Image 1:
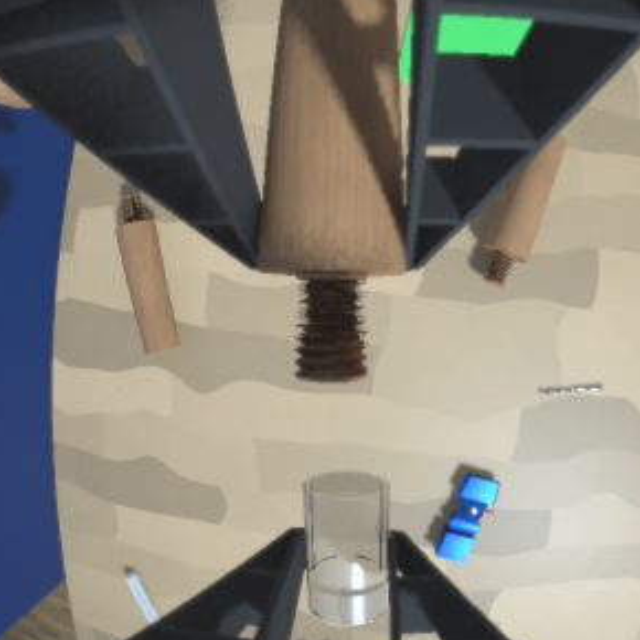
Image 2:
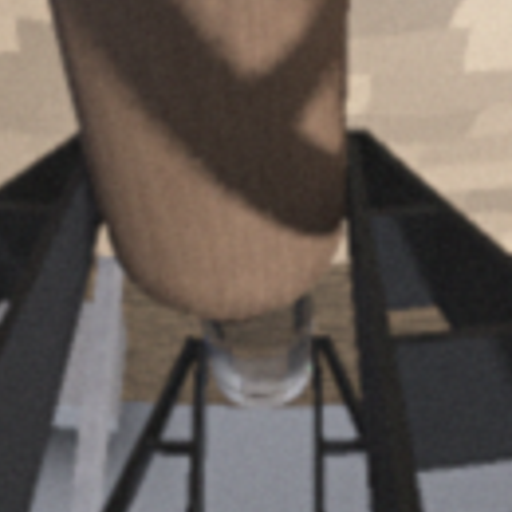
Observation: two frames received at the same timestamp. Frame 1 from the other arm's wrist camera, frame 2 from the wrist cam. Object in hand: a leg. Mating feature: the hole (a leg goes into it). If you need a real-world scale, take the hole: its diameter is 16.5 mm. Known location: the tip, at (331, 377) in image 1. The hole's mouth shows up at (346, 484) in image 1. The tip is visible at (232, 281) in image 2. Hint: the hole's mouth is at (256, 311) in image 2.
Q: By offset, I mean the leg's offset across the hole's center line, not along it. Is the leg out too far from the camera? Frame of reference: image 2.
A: No
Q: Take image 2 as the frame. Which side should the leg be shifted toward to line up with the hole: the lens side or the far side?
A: the far side
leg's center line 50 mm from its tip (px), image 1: (334, 145)
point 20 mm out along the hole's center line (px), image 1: (345, 400)
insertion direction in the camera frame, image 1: [0.00, 0.99, -0.10]
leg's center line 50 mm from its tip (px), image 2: (211, 102)
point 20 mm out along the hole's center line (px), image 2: (252, 268)
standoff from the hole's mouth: 2.61 cm
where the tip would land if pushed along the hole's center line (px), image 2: (240, 335)
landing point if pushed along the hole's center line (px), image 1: (332, 492)
